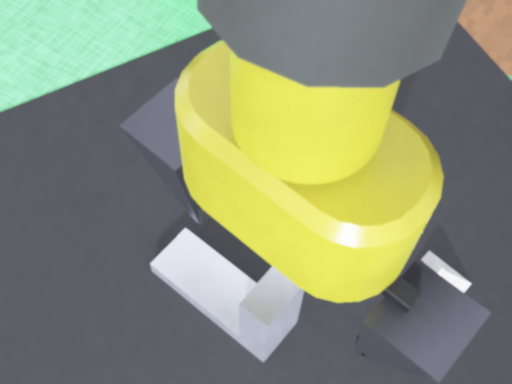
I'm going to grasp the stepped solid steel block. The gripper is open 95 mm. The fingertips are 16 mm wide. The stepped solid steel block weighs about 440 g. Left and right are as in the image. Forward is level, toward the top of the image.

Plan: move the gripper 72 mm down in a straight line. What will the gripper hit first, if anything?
The stepped solid steel block
